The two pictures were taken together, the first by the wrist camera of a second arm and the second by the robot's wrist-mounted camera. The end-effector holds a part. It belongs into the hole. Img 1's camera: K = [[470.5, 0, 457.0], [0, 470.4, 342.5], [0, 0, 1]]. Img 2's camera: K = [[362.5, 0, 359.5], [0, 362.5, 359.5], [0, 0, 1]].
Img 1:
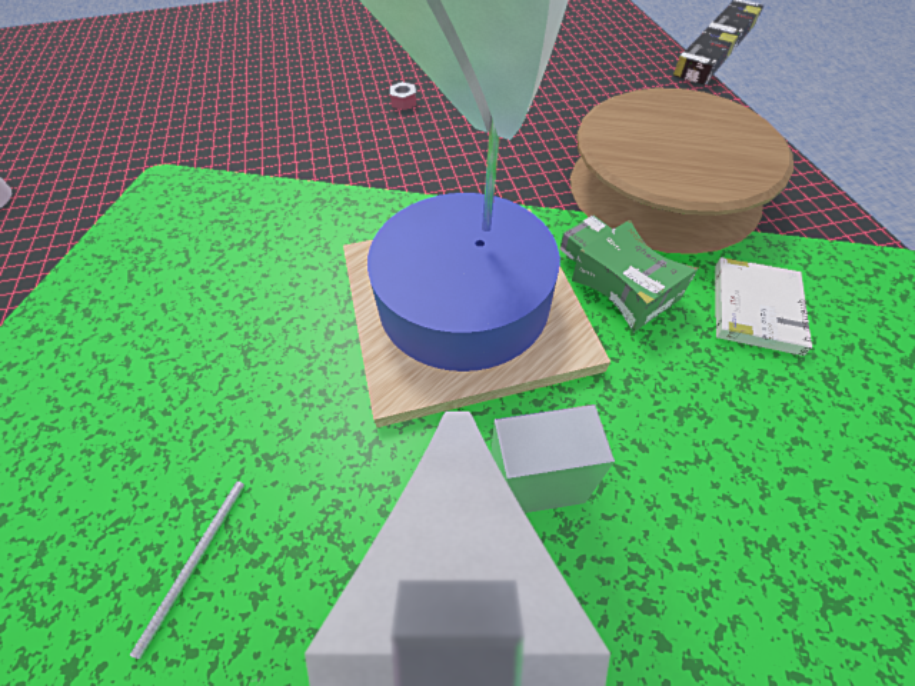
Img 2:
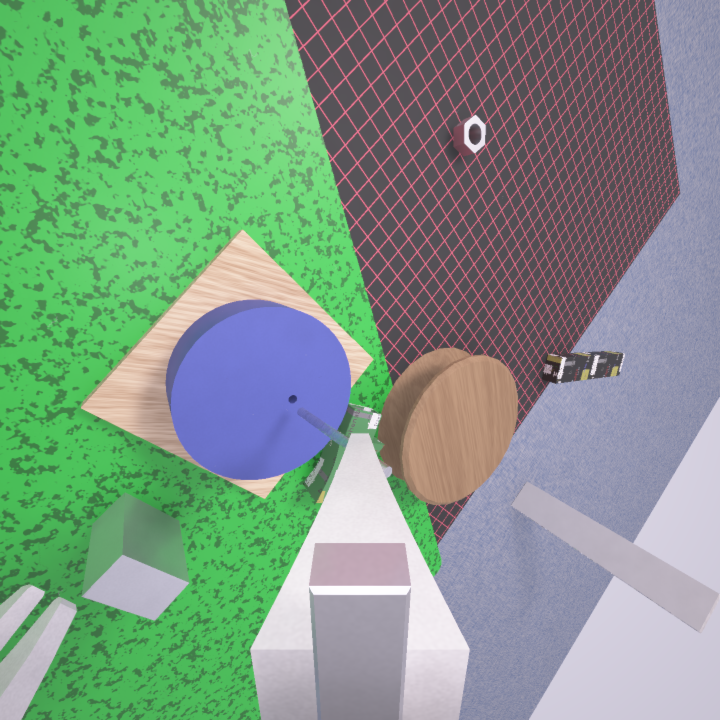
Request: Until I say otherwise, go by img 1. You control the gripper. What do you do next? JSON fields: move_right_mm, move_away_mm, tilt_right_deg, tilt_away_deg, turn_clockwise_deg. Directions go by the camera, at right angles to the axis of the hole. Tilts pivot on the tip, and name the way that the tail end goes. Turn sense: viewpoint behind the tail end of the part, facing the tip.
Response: {"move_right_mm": -2.7, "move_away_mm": 1.0, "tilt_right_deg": -2, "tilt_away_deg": -5, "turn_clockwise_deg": 0}

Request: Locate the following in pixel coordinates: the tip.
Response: (486, 228)

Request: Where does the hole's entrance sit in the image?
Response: (480, 243)

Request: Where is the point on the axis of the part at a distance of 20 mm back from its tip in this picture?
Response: (489, 189)

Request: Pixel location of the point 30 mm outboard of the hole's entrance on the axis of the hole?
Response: (481, 190)

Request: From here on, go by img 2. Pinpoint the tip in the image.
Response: (301, 411)

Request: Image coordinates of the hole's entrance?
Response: (292, 399)

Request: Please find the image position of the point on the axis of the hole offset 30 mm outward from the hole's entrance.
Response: (317, 422)

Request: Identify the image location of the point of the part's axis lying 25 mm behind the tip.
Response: (328, 430)

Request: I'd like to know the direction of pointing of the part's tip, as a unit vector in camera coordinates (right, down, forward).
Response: [-0.60, -0.22, 0.77]

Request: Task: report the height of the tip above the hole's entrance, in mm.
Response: 9.9

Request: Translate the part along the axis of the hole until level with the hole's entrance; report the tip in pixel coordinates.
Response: (293, 404)

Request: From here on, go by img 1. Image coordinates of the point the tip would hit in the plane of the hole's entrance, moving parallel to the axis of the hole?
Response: (485, 244)

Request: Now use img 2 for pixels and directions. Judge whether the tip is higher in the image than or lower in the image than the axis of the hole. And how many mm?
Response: 2.9 mm lower

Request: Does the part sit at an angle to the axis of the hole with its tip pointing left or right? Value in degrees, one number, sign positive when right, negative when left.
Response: -6

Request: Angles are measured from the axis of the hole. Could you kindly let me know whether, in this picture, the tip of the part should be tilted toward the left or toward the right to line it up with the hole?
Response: The tip should be tilted toward the right.
